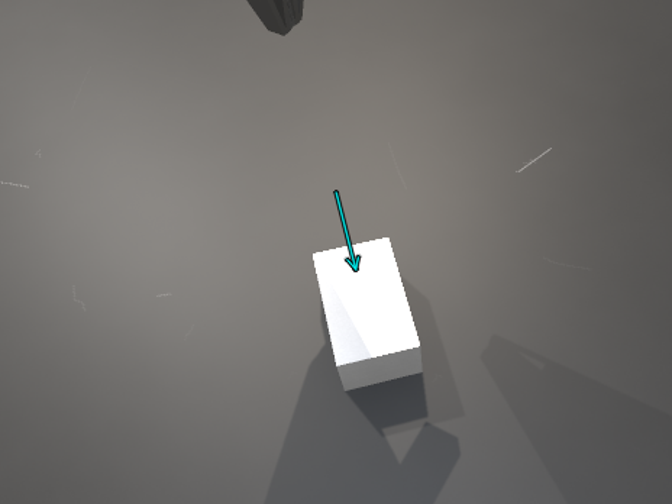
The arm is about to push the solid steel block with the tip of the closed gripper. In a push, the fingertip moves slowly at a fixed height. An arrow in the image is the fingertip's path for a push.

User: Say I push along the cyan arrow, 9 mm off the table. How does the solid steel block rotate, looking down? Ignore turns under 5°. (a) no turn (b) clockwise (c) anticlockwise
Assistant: a
